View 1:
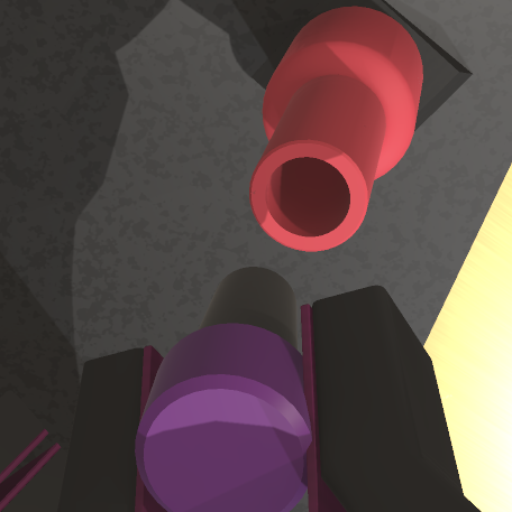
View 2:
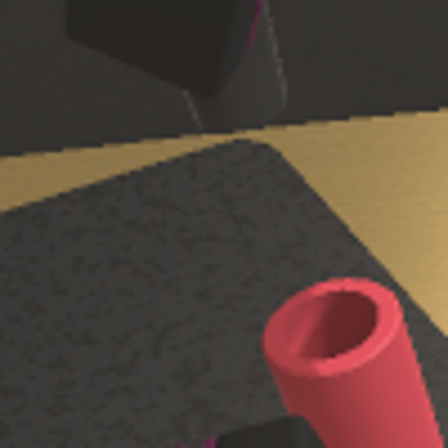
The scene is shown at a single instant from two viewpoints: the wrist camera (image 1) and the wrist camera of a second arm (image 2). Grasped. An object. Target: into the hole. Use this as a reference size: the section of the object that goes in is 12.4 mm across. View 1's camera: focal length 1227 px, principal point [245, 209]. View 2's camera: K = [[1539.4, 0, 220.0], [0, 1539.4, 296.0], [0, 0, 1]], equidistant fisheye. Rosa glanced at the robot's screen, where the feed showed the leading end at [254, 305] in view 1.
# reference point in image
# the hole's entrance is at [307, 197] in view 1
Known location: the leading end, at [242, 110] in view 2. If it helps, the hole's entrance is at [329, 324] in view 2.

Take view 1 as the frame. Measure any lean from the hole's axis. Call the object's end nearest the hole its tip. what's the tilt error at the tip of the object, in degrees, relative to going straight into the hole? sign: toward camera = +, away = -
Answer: -4°

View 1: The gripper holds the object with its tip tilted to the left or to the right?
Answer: The tip is tilted to the left.

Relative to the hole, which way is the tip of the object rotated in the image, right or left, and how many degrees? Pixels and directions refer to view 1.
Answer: Left, 4 degrees

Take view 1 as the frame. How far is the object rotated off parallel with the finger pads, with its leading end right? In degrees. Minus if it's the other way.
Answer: -8

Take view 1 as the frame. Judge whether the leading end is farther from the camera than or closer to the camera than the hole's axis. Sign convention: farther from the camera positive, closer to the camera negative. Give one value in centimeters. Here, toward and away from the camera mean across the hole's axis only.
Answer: 0.2

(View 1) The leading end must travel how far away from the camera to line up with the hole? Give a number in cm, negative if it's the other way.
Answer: -0.2
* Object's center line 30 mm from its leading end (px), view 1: [230, 427]
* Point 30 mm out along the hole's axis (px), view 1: [276, 282]
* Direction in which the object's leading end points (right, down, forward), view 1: [0.09, -0.33, 0.94]
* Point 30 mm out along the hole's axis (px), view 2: [258, 128]
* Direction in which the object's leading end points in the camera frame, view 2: [0.27, 0.80, 0.53]
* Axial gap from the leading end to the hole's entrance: 3.4 cm
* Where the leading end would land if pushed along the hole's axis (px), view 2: [326, 337]
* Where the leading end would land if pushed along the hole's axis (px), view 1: [294, 205]
